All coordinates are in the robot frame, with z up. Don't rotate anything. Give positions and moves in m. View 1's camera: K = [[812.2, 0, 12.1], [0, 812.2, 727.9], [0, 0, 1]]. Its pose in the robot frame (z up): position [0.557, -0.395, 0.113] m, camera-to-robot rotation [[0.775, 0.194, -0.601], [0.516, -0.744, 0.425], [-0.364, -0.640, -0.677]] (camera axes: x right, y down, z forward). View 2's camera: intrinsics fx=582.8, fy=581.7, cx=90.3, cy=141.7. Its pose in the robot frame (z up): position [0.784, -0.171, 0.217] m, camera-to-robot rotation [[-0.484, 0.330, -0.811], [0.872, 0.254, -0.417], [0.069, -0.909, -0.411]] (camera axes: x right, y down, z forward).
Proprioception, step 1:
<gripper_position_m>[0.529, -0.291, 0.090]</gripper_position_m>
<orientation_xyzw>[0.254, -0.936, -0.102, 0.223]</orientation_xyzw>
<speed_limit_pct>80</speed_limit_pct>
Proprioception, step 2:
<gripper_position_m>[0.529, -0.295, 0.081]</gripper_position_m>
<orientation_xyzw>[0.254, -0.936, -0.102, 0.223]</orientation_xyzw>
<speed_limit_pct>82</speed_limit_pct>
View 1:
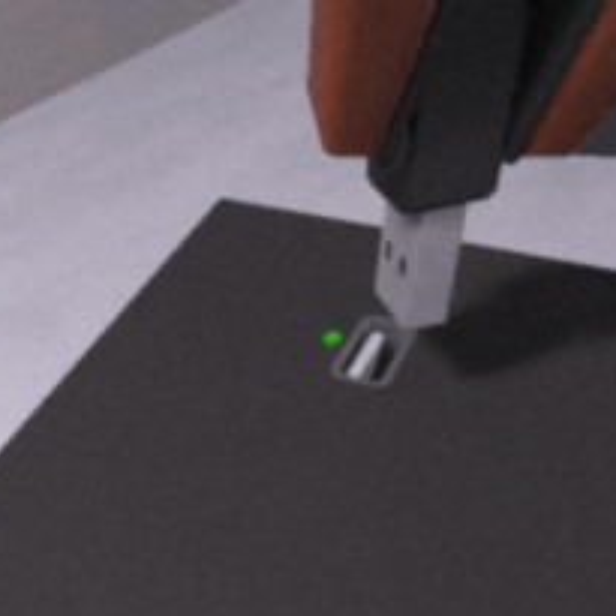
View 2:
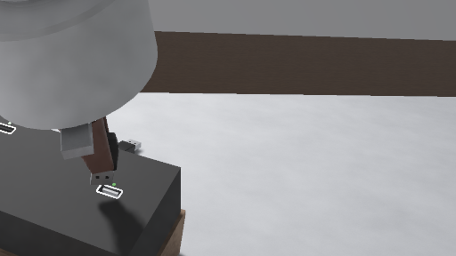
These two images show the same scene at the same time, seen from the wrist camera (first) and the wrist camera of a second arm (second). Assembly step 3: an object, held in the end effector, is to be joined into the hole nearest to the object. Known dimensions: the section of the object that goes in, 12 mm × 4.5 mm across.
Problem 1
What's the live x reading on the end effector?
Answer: 0.529
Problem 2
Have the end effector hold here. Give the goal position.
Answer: [0.529, -0.295, 0.081]
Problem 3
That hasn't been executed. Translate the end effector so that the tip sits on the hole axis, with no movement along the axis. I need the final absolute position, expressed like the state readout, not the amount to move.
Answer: [0.526, -0.292, 0.082]
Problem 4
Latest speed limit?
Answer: 82%
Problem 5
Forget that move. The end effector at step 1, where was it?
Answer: [0.529, -0.291, 0.090]
